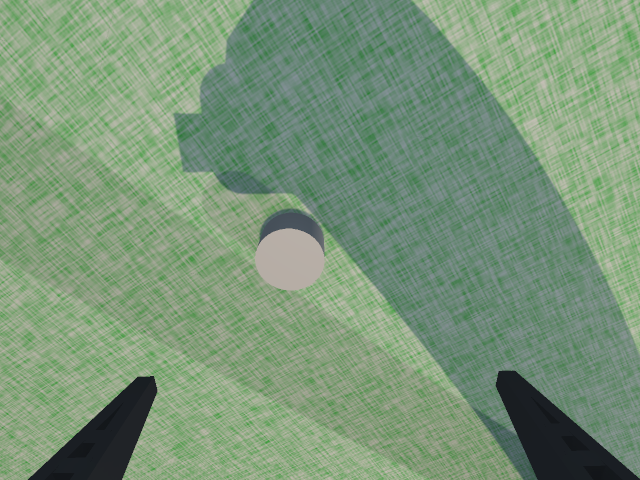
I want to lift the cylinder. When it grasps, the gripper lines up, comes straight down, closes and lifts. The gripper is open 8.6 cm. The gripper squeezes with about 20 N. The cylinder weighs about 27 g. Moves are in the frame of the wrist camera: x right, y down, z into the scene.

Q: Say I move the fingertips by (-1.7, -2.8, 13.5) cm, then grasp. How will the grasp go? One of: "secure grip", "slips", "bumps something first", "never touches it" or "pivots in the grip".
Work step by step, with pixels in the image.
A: Open fingertips: (220, 253) and (366, 251)
Their height above the table: 1.5 cm
Way in: clear.
The fingers overlap it by 1.0 cm from their tips.
Width at the pads: 3.8 cm
Once gripped, the pads press on it head-on.
Weight: about 27 g
Center of mass: (291, 251), 0.0 cm horizontally from the middle of where it's gripped
The pads can hold that.
Answer: secure grip
